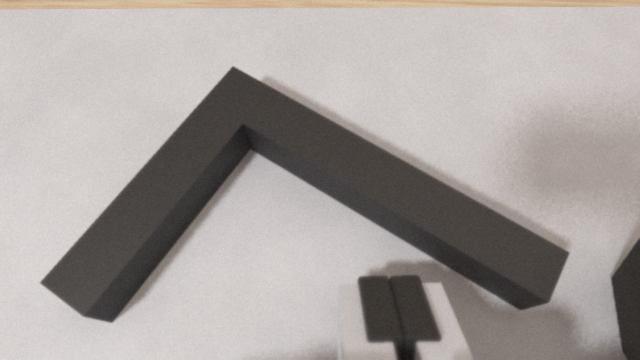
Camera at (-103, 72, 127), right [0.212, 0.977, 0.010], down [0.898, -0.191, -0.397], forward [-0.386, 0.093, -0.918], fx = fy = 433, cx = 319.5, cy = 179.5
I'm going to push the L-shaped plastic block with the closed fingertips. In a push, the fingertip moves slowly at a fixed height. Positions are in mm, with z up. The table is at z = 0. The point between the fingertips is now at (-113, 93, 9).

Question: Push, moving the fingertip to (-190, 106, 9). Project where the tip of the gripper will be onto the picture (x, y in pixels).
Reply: (361, 67)

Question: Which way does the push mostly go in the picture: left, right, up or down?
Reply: up

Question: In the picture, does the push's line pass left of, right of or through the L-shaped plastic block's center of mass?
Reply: Right of it

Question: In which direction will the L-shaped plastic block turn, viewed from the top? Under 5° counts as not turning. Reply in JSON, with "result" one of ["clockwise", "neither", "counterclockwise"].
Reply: {"result": "counterclockwise"}

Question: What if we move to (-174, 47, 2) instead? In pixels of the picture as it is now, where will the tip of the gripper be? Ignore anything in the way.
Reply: (195, 152)
